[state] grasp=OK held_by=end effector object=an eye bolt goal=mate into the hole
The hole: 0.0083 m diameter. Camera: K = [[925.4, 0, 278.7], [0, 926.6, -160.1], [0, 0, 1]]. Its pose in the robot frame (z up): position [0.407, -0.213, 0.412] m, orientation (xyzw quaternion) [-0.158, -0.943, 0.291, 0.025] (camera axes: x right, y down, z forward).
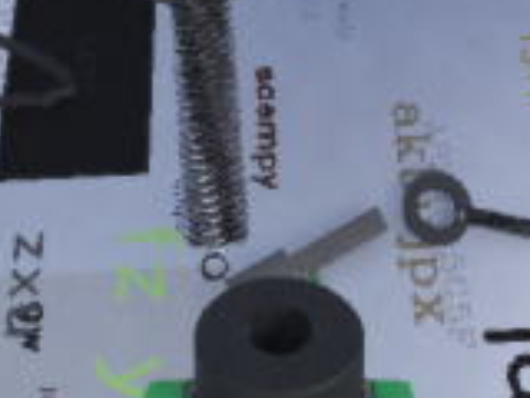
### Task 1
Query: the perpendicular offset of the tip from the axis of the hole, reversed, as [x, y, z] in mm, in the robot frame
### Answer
[-6.6, 3.9, 1.3]
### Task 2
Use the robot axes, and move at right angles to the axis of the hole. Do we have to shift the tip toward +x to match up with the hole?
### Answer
No
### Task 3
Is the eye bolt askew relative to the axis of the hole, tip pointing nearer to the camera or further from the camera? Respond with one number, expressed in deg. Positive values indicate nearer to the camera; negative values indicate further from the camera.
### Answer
8
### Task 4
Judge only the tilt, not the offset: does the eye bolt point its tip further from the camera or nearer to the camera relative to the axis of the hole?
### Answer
Nearer
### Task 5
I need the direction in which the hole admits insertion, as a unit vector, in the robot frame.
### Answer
[0.25, 0.67, -0.70]
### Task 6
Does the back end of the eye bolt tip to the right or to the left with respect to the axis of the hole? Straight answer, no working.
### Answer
Left
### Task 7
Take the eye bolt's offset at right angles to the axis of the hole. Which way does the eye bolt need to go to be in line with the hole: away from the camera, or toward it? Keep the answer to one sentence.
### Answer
It needs to go toward the camera.
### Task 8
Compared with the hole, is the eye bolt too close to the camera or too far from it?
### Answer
Too far
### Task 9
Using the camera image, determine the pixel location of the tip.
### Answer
[218, 237]
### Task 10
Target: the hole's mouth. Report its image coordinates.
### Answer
[279, 329]
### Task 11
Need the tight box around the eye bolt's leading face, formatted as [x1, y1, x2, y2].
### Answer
[186, 222, 249, 252]
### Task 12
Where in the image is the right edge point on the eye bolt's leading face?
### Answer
[249, 234]
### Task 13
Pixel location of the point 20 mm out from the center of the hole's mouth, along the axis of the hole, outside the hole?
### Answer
[279, 178]
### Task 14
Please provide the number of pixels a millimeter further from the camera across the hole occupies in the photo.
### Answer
5.8
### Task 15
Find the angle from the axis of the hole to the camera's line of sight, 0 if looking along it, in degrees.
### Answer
52°
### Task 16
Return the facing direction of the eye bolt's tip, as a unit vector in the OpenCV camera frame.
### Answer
[0.07, 1.00, 0.04]
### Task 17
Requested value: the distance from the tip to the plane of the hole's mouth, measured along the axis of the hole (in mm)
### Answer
10.8 mm
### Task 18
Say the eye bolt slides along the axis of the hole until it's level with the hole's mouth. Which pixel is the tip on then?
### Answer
[219, 316]
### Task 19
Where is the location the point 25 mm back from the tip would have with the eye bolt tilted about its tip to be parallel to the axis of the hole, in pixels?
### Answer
[215, 43]
